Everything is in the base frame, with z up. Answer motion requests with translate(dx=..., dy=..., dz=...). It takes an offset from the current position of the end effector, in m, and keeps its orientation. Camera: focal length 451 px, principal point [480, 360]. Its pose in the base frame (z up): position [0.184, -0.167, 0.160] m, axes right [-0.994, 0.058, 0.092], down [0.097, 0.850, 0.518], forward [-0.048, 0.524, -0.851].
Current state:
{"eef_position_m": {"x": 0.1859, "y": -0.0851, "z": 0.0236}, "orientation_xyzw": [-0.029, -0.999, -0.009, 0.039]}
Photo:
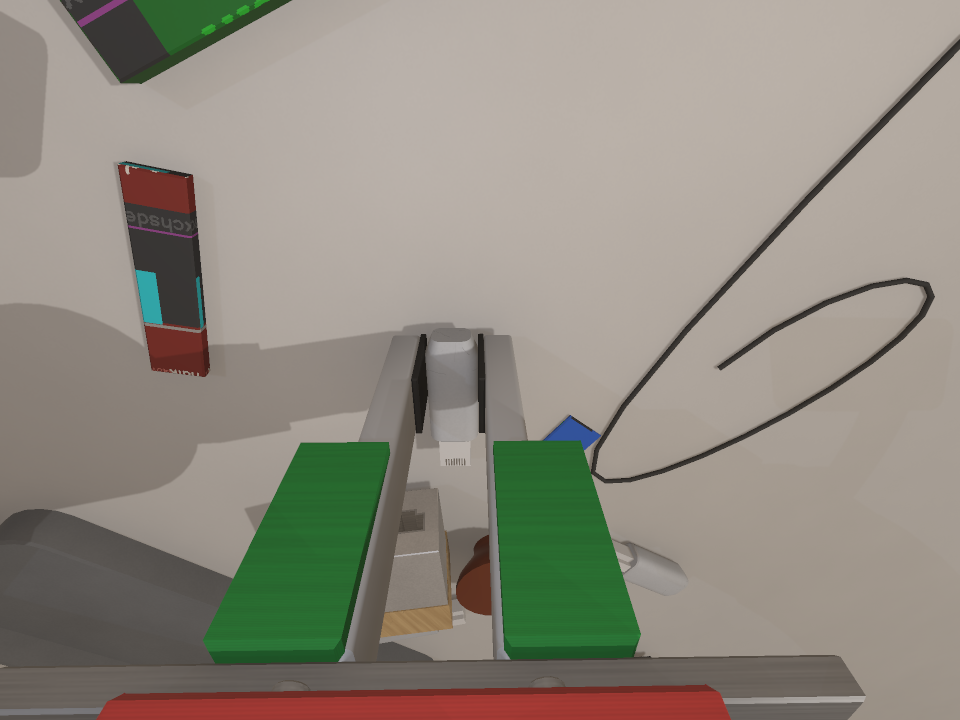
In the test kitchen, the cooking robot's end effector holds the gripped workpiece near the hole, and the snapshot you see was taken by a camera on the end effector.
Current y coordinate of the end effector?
-0.0851

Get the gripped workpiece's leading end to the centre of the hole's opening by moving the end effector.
translate(dx=0.0212, dy=0.0191, dz=0.0118)

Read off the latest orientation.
[-0.029, -0.999, -0.009, 0.039]
